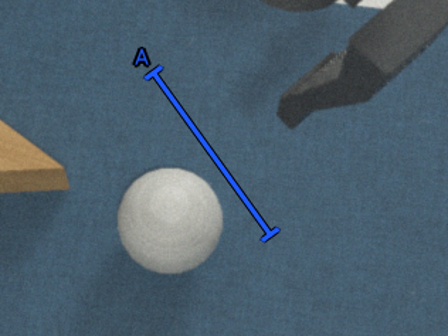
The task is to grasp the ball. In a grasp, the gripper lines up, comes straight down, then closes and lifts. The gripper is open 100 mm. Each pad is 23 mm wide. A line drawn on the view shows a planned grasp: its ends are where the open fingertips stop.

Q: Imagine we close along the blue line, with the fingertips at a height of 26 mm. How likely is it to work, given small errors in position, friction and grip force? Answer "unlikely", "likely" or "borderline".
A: unlikely
